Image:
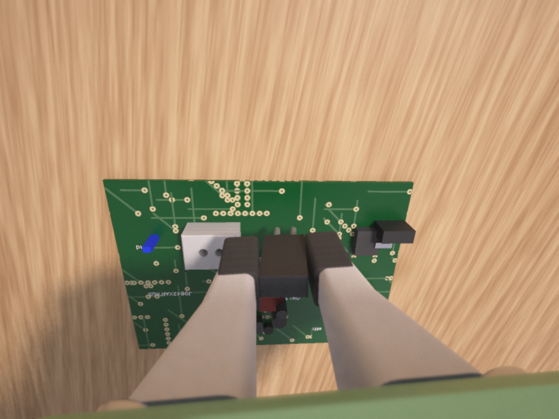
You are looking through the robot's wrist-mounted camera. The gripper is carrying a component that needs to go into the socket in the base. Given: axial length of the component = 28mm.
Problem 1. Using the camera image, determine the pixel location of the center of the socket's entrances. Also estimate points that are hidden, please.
(211, 253)
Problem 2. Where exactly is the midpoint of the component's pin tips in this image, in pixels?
(285, 229)
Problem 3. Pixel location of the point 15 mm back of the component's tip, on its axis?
(284, 255)
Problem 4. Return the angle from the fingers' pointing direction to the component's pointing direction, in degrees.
6
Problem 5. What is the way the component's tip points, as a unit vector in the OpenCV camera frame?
[0.03, -0.40, 0.92]
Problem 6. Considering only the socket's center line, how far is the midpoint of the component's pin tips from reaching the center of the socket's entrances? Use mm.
0 mm
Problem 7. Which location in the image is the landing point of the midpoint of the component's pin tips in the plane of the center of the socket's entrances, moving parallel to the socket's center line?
(284, 229)
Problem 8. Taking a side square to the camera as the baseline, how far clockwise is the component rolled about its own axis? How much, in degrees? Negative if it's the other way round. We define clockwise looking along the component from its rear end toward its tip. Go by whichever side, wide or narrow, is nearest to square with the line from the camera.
-3
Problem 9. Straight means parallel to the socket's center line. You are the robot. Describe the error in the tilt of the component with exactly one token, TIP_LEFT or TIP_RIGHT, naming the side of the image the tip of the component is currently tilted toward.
TIP_RIGHT
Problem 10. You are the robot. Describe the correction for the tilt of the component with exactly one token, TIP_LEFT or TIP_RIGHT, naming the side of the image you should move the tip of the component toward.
TIP_LEFT
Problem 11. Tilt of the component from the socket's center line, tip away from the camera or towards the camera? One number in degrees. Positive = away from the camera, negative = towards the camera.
-1
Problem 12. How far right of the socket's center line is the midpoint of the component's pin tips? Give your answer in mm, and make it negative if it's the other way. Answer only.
23
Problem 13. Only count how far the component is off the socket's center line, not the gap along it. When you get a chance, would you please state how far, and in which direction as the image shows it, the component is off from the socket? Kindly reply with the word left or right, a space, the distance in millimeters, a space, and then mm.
right 23 mm
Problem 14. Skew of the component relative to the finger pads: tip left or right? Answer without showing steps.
right
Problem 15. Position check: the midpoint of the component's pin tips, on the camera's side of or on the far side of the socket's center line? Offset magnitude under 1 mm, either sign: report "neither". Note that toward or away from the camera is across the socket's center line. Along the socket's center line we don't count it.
camera's side
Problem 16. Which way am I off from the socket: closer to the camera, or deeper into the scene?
Closer to the camera.
